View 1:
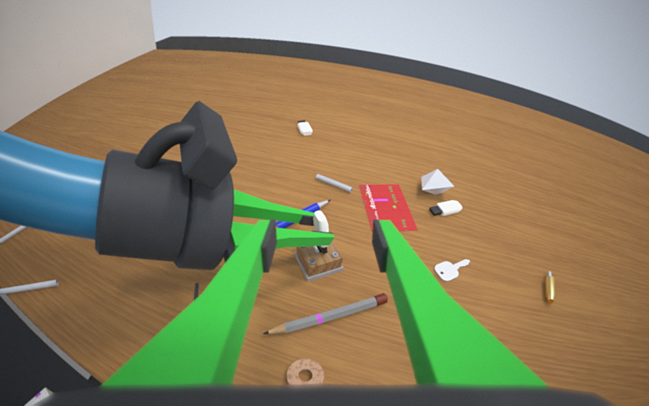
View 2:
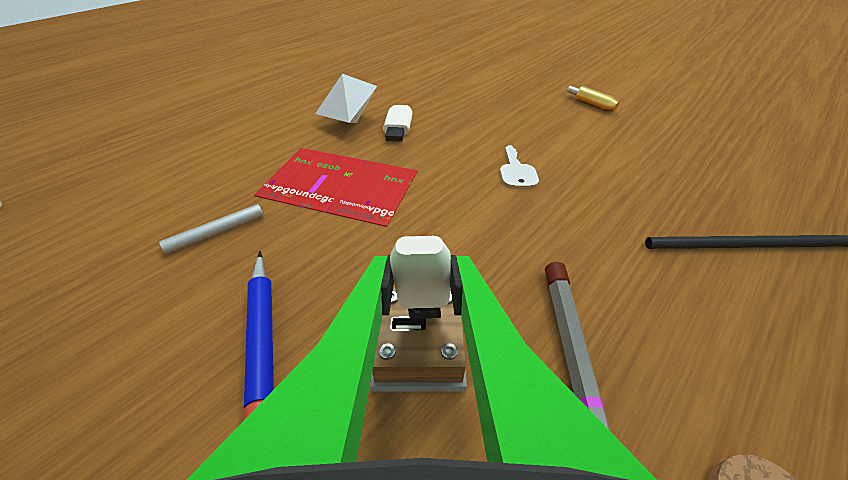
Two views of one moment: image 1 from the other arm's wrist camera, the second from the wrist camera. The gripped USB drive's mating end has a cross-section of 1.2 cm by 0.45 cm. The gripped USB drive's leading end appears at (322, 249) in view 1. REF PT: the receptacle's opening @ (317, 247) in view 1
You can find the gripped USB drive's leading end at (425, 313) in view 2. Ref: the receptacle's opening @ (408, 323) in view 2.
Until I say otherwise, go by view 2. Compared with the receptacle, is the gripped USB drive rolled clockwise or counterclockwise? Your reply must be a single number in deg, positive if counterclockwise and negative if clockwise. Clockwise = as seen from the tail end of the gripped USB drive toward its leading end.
0

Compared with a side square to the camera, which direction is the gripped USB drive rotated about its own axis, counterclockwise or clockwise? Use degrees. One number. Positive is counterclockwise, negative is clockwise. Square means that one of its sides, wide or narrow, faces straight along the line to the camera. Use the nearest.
-4

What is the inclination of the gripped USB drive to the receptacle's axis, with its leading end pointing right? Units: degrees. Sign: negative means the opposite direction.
3

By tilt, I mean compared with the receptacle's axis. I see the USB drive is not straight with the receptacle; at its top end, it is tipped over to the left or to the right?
It is tipped to the left.

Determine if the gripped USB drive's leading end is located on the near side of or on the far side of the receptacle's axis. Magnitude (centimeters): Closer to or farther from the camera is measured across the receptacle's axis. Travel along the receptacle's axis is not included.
0.25 cm to the far side

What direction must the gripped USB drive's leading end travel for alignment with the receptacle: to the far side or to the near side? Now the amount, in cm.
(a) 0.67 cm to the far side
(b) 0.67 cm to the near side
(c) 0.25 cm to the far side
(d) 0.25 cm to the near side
d

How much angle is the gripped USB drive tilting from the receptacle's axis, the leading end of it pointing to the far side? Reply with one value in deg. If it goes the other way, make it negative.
5

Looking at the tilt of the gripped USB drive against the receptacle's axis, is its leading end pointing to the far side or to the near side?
Far side
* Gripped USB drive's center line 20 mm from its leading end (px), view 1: (321, 234)
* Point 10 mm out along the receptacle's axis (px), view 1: (318, 240)
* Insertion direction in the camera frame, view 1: [-0.05, 0.76, 0.64]
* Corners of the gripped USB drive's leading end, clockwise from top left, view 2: (409, 308), (440, 307), (440, 318), (409, 319)
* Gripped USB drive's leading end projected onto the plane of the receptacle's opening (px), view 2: (424, 317)
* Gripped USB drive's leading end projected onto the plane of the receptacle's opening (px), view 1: (322, 251)

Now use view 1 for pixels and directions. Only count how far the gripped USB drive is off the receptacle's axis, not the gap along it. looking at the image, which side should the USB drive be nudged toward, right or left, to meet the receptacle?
left

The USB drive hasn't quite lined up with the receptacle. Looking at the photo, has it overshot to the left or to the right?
It has overshot to the right.
